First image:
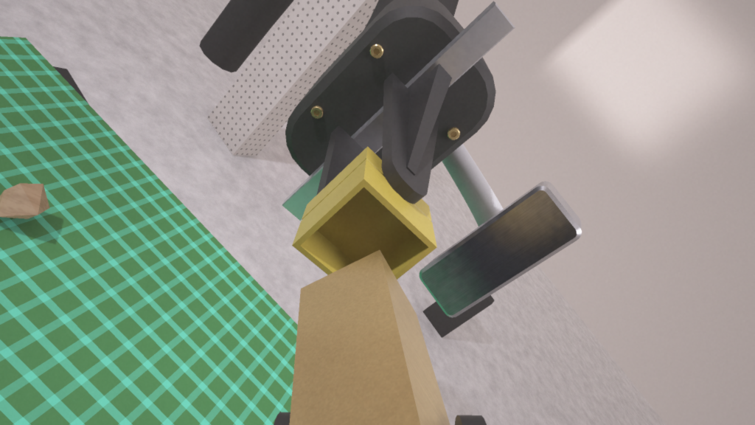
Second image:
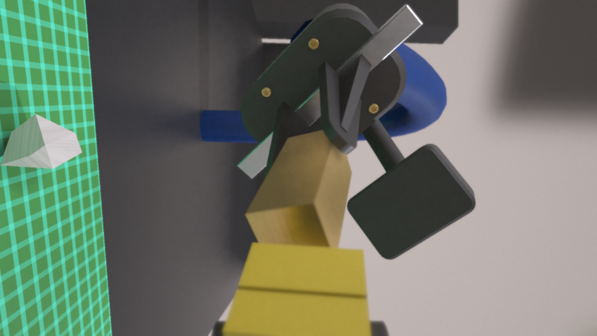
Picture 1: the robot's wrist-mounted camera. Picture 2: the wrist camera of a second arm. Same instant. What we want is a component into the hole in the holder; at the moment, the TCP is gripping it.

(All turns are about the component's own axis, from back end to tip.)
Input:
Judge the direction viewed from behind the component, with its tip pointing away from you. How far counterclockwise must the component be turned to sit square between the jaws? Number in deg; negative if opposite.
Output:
-26.8
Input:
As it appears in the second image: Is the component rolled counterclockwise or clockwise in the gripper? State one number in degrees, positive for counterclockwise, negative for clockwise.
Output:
-26.8
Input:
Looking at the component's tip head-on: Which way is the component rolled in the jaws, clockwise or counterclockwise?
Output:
clockwise
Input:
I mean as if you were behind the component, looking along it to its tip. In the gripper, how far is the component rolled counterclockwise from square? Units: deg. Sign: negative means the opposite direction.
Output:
26.8
